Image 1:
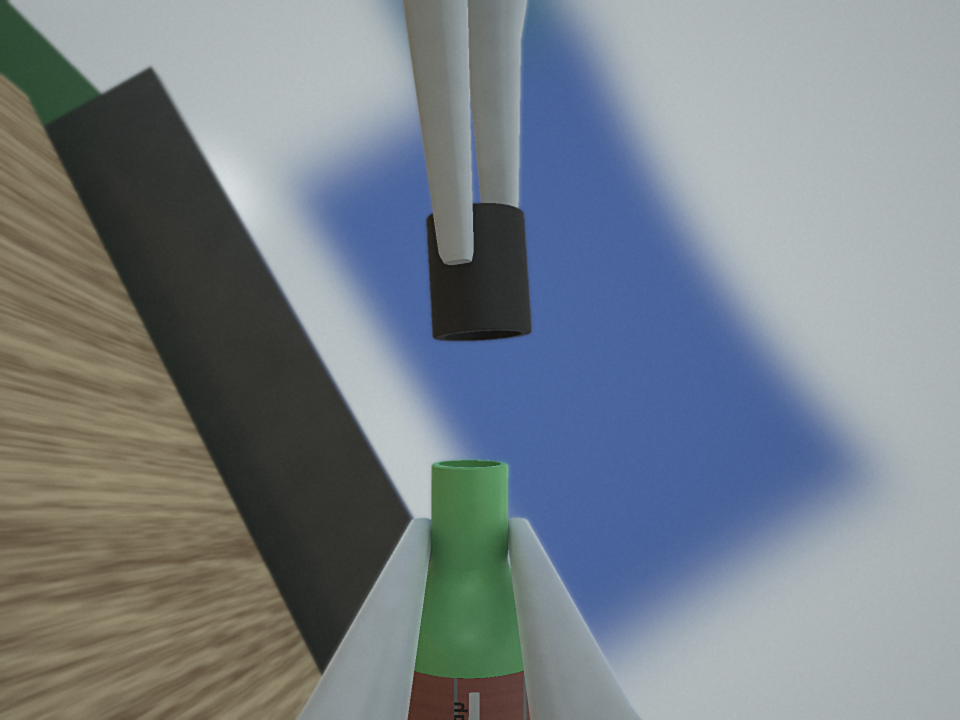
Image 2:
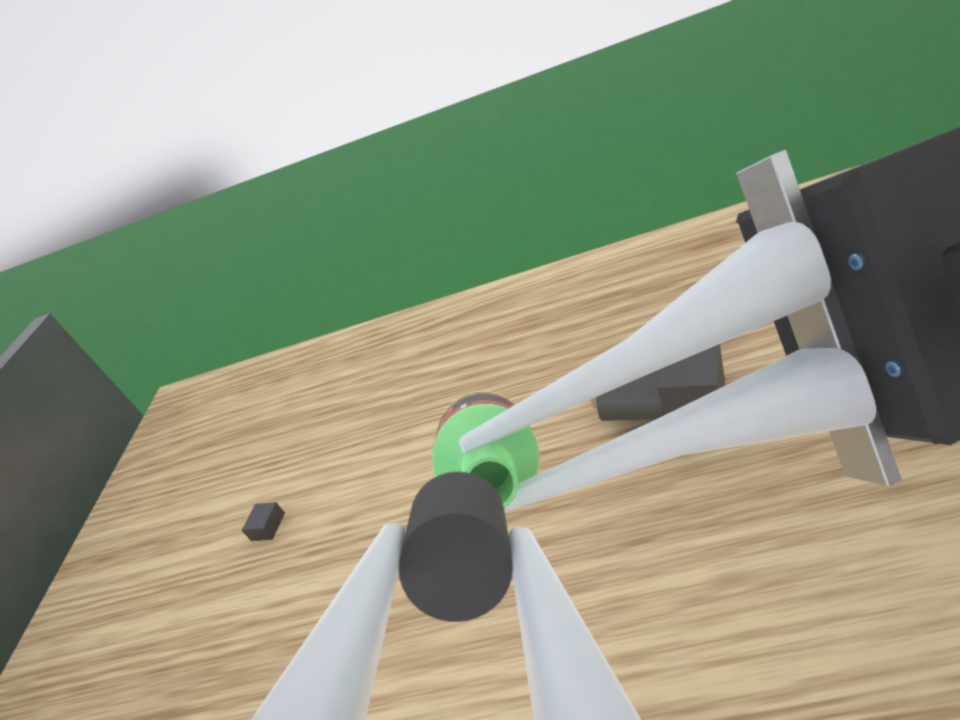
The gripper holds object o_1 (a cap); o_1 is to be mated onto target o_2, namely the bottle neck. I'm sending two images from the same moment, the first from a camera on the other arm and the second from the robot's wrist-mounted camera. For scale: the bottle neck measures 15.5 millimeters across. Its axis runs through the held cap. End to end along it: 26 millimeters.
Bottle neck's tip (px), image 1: (469, 463)
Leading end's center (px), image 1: (482, 335)
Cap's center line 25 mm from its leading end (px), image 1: (475, 222)
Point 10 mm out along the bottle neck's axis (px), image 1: (469, 413)
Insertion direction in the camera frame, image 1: [0.00, 1.00, -0.05]
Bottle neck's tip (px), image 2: (489, 484)
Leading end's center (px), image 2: (457, 516)
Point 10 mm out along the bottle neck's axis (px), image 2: (491, 494)
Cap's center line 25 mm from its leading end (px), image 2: (455, 566)
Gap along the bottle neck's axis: 27 mm
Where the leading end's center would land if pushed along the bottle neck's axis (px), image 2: (458, 486)
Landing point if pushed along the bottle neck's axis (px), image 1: (482, 459)
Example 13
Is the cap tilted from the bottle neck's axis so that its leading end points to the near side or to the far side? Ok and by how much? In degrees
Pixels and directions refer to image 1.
Near side, 2 deg
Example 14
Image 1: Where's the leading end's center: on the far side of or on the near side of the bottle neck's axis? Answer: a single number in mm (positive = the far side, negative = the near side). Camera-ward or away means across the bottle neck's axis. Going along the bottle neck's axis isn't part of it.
8
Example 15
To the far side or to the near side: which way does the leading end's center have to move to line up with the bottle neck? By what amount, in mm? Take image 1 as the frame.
Near side, 8 mm
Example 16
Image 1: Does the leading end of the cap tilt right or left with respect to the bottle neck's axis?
Right
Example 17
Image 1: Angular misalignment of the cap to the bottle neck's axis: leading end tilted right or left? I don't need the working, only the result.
Right
